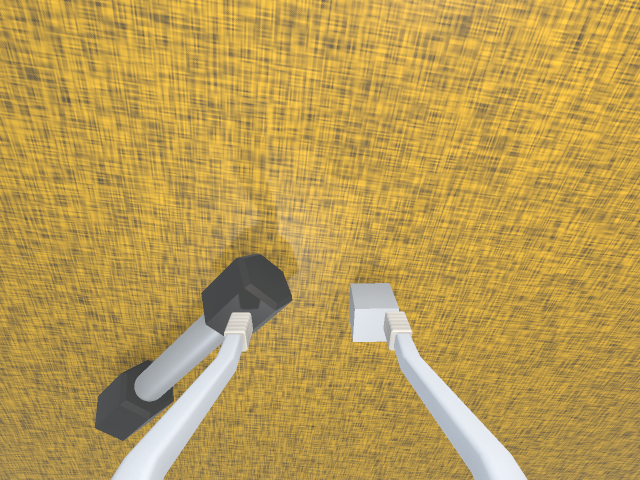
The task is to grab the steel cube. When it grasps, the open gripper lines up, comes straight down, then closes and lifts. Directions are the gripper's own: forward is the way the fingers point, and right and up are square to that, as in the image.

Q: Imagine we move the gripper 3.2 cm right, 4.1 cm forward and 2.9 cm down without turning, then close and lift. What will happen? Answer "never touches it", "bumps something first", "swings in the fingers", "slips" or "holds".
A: holds

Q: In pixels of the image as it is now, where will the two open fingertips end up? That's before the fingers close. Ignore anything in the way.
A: (310, 312) and (412, 312)

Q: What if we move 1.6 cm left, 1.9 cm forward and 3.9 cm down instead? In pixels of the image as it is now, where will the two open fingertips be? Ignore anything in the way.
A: (240, 346) and (349, 345)

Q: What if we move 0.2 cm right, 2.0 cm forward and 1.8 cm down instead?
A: (263, 321) and (377, 320)

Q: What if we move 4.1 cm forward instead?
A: (264, 280) and (371, 279)

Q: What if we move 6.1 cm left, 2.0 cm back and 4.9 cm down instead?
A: (147, 413) and (277, 412)
